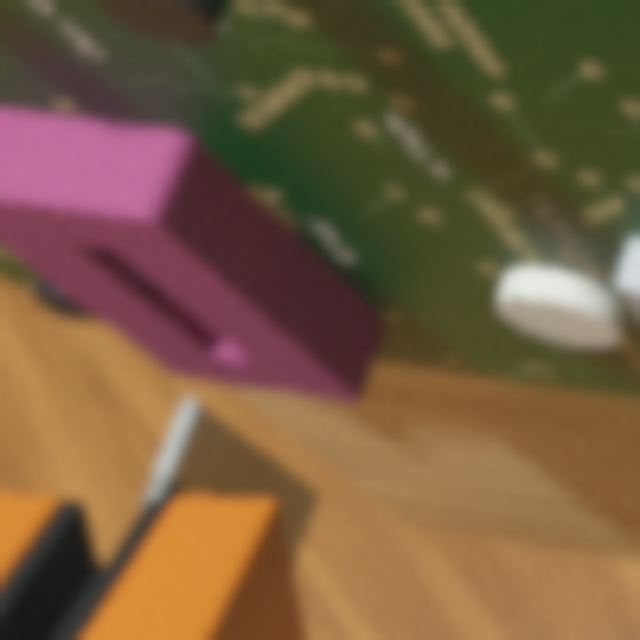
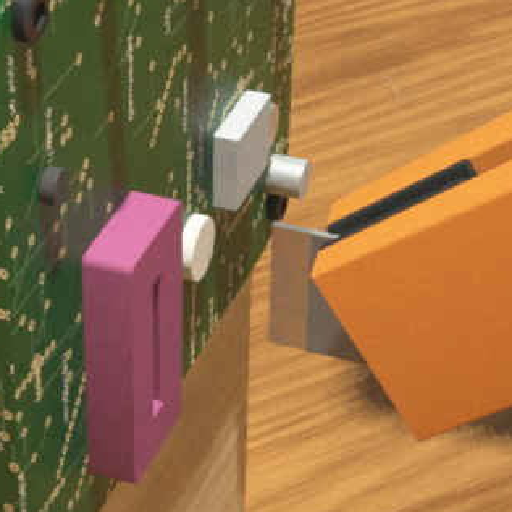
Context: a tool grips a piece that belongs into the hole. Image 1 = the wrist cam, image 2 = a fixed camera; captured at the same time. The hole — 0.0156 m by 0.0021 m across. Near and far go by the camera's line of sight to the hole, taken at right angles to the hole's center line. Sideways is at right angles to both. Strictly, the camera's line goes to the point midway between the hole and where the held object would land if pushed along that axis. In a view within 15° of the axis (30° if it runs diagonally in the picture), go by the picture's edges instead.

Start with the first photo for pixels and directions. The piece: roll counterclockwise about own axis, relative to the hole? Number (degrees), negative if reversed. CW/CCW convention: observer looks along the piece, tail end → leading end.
0.4
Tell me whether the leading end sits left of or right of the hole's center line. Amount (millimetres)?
right, 7.1 mm
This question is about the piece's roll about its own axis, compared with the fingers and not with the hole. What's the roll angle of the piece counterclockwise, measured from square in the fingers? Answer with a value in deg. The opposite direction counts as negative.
6.0
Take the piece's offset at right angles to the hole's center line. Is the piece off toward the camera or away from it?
toward
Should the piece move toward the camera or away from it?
away
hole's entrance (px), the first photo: (164, 306)
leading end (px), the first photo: (256, 448)
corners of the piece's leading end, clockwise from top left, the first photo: (184, 399), (197, 401), (321, 493), (309, 491)
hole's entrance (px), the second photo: (158, 345)
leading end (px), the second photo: (271, 283)
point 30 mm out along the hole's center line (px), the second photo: (455, 415)
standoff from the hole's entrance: 8.0 mm
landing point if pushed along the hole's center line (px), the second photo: (195, 266)
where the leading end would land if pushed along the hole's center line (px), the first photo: (309, 310)
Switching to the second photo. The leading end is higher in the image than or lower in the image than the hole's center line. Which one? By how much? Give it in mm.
higher, 8.5 mm
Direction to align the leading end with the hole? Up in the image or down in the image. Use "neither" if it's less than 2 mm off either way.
down
